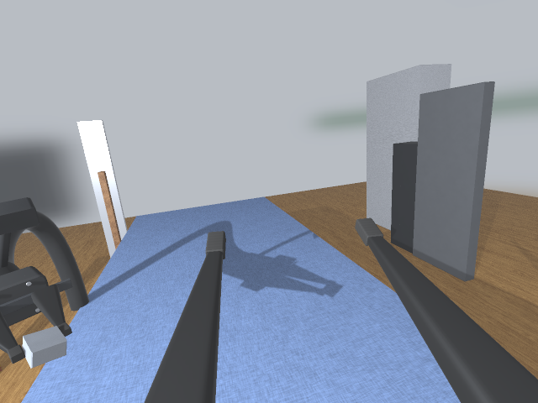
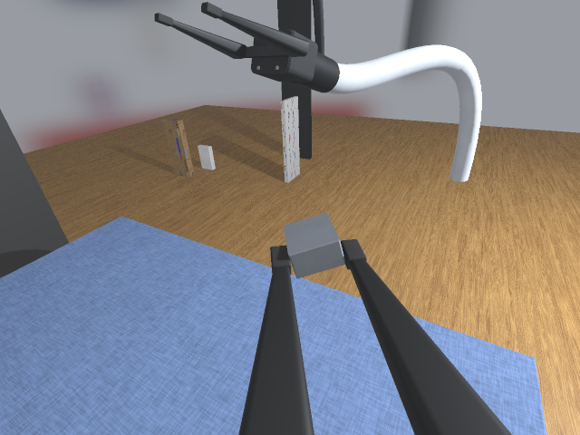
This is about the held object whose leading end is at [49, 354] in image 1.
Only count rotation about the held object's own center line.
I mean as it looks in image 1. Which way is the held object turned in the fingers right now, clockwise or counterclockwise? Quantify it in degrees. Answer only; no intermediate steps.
14° clockwise
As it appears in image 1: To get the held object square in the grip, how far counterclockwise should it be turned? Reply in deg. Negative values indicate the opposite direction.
14
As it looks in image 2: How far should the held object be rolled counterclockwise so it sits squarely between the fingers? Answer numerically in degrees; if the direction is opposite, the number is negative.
-14
